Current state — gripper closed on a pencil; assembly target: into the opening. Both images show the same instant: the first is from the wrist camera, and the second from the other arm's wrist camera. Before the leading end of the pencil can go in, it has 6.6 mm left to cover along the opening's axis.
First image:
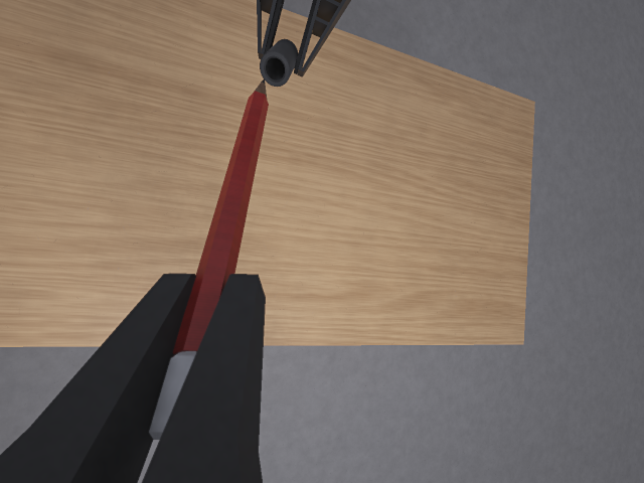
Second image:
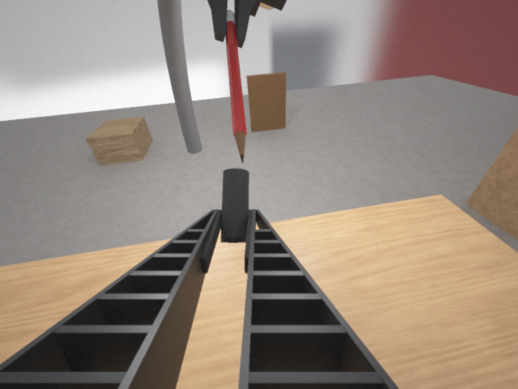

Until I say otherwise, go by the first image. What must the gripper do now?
Swing the pencil's rear end 3 degrees to the left and 10 degrees toward the top of the picture, pivoting on its leading end. Shift the pencil 4.5 mm to the right and 3.0 mm toward the top of the picture. Then push it straight in.
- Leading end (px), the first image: [263, 80]
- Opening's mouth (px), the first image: [274, 69]
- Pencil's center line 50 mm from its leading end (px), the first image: [247, 146]
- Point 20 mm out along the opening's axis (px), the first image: [267, 80]
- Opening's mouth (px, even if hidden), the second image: [236, 171]
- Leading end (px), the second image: [242, 162]
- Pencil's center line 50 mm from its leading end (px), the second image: [236, 95]
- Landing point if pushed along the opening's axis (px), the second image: [242, 173]
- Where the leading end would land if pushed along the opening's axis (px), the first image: [266, 76]

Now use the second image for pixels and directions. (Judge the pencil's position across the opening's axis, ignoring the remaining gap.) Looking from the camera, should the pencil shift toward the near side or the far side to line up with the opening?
Near side

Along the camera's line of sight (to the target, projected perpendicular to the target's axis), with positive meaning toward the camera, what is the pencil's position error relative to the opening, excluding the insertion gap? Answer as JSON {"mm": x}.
{"mm": -4.0}
